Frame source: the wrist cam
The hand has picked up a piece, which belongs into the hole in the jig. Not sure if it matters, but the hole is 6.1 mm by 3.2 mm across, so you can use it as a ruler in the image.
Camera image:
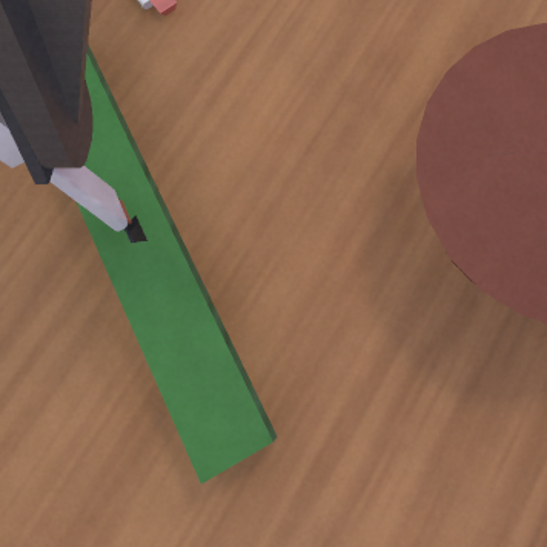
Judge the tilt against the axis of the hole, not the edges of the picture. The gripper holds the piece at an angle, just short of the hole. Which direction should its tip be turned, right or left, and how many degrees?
Left, 6 degrees

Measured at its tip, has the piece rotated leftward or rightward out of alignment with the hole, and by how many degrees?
Rightward, 6°

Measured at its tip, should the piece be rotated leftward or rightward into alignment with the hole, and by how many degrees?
Leftward, 6°

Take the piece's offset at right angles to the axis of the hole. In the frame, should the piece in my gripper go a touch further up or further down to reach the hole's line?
down

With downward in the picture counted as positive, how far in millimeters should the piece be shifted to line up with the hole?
+2.8 mm

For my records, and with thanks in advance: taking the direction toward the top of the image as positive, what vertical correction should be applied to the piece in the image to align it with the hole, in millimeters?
-2.8 mm

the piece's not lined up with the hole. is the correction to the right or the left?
to the right

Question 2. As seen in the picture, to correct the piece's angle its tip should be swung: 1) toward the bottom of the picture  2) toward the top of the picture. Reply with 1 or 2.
2

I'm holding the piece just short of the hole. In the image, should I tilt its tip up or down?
Up
